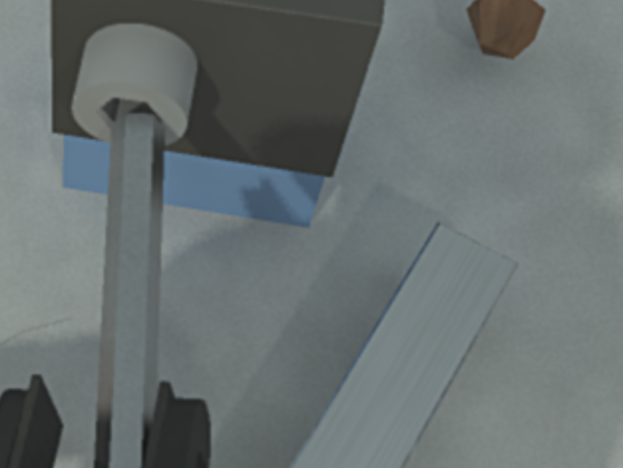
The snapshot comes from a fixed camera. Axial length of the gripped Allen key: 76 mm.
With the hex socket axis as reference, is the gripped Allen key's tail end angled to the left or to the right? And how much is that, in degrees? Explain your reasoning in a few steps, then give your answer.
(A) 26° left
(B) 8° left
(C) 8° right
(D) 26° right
Tip at [138, 123]
50 mm back along its center line: [126, 419]
If it were straight, that would be at [81, 409]
The difference has a component of 46.0 px to the right
At about 6.94 px/mm, that's 46.0 / 6.94 = 6.6 mm
Its tail end leans asin(6.6 / 50) = 8° that way, so its tip points to the left
Final answer: C
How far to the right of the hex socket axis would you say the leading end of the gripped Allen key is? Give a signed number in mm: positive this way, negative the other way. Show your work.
Tip at [138, 123], hex socket at [129, 116]
Gap along the axis ≈ 0.6 mm
Pushed straight in, it lands at [139, 119]
Its miss has a component of 10.5 px to the right
Scale that way ≈ 6.25 px/mm
Offset = 10.5 / 6.25 = 1.7 mm
Final answer: 1.7
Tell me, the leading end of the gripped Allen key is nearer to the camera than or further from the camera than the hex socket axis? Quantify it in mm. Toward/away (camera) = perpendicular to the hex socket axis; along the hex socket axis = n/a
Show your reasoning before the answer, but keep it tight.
Tip at [138, 123], hex socket at [129, 116]
Gap along the axis ≈ 0.6 mm
Pushed straight in, it lands at [139, 119]
Its miss has a component of 1.5 px further from the camera
Scale that way ≈ 3.46 px/mm
Offset = 1.5 / 3.46 = 0.4 mm
Final answer: further, 0.4 mm
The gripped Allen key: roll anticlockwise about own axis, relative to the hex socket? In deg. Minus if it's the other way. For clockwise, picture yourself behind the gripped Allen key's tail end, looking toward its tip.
-1
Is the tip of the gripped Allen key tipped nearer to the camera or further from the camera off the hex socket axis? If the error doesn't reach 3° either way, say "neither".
neither
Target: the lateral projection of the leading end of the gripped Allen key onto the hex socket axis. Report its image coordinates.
[128, 119]
